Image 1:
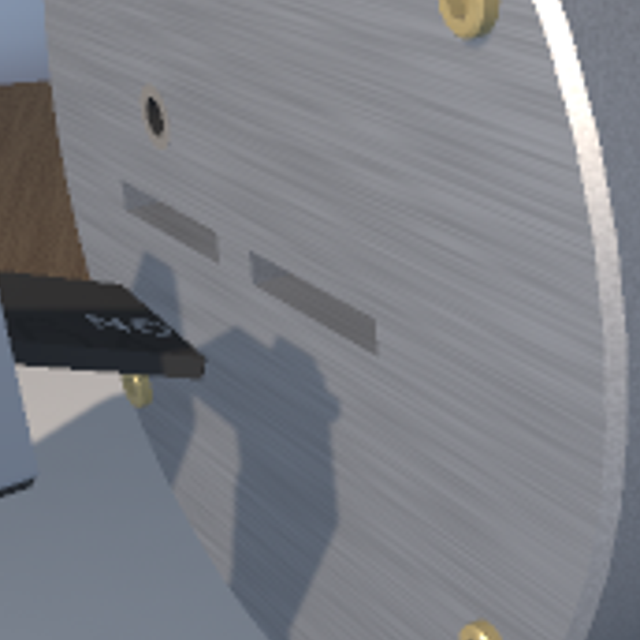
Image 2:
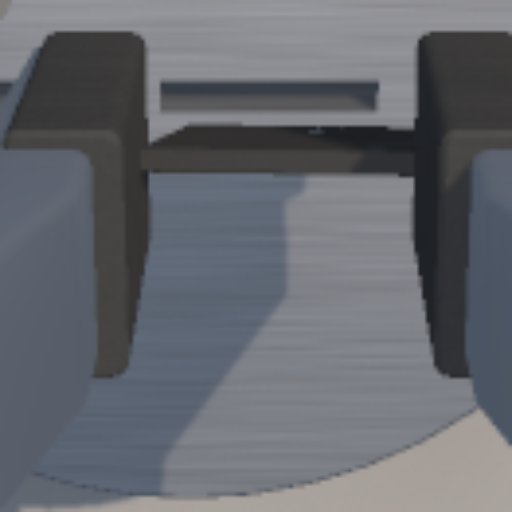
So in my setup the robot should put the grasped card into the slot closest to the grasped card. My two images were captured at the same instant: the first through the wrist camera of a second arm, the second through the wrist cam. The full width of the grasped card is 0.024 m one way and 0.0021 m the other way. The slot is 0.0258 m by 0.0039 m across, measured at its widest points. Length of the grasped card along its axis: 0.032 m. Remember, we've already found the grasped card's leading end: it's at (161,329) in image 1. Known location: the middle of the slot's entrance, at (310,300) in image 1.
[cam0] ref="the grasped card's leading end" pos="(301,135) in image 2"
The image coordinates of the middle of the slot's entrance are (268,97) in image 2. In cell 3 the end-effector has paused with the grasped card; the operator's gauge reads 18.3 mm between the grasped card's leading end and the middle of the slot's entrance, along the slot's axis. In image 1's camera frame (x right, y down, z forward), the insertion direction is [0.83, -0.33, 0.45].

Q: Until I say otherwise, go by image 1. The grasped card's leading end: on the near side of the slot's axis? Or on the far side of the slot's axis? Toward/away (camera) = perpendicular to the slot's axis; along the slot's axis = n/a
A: Near side
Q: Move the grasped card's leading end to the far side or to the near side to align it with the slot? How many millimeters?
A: Far side, 4 mm
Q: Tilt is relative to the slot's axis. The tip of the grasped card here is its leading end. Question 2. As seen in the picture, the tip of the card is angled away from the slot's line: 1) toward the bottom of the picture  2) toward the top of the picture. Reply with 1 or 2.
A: 1
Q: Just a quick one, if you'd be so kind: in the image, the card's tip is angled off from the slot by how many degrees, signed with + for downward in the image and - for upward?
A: +19.2°
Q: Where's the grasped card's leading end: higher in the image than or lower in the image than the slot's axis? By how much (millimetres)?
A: Higher, 1 mm
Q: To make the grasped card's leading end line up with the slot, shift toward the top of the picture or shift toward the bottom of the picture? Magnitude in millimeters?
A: Down, 1 mm
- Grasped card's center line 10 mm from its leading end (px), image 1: (60,319)
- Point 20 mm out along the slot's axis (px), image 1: (135,349)
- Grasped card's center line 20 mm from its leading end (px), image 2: (286,150)
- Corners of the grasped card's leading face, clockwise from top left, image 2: (189,124), (414,127), (414,147), (189,144)
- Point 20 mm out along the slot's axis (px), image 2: (272,165)
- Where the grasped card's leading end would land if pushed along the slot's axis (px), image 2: (295,75)
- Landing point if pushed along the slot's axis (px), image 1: (323,284)
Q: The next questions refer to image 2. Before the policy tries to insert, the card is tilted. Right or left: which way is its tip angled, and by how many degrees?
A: Right, 4.7 degrees
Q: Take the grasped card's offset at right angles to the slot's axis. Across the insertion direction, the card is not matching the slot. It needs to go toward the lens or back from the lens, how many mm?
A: Back from the lens, 2 mm.
